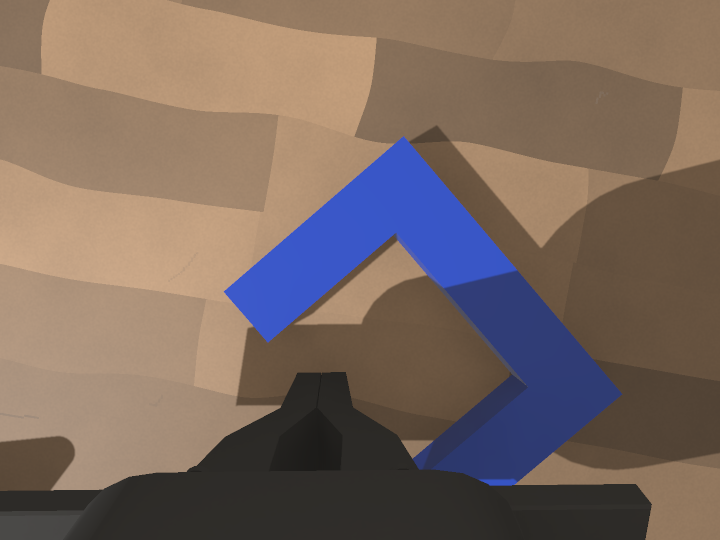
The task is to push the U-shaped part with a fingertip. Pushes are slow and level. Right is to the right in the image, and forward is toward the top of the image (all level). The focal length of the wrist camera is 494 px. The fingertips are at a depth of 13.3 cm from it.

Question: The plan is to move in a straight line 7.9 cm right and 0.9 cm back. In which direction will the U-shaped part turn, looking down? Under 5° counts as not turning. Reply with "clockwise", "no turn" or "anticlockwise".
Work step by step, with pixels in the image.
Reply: The push goes from [322, 405] to [614, 437].
In the image, it goes mostly right.
The center of mass is at [439, 322].
The push's line passes below the center of mass.
Pushing right, below the center of mass, turns it counterclockwise.
Answer: anticlockwise

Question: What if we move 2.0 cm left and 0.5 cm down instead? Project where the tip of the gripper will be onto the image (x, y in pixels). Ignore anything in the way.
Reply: [253, 400]

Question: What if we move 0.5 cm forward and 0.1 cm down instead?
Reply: [323, 385]

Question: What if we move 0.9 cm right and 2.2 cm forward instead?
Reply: [356, 323]

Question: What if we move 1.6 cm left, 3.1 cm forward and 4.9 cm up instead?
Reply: [204, 315]
